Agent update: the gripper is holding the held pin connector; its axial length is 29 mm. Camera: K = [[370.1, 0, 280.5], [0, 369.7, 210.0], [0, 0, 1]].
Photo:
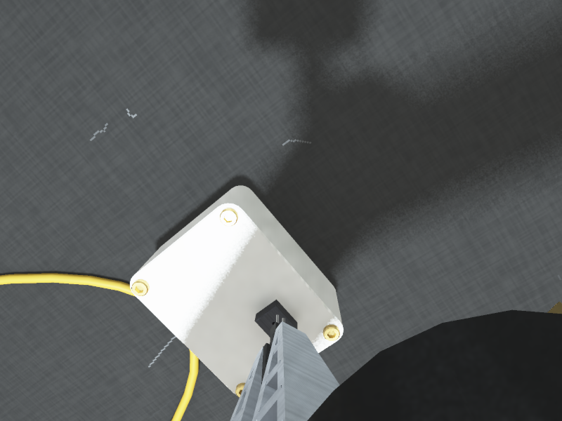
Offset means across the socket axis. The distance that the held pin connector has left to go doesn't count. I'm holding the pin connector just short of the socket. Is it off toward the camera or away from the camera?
It's off toward the camera.
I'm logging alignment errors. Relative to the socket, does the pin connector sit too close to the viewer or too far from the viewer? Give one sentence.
It sits too close to the viewer.
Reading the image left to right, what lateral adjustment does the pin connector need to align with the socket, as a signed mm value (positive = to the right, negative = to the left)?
-1.4 mm
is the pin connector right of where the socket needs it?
yes
